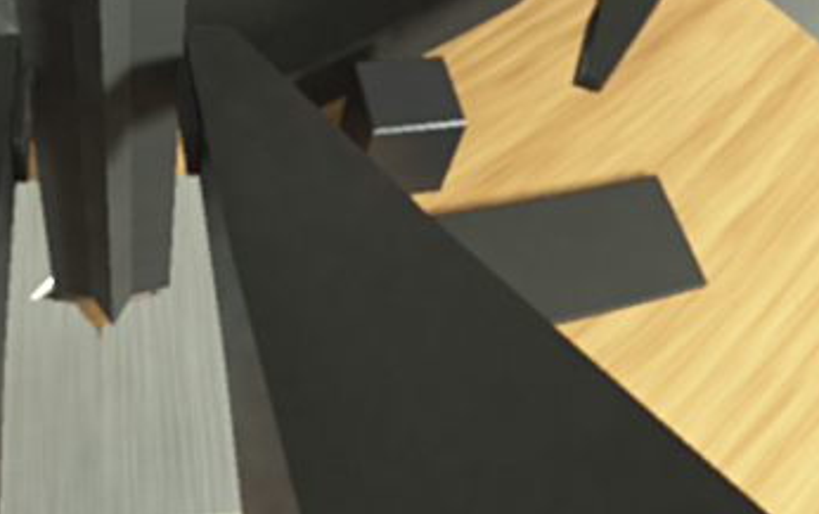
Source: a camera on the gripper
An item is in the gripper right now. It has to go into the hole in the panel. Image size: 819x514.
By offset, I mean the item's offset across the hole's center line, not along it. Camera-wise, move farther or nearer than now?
Farther
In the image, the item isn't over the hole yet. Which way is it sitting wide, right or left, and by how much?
Right, 2.5 mm
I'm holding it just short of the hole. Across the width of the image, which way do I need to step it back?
To the left.
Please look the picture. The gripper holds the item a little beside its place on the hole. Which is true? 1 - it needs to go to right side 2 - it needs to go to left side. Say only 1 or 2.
2
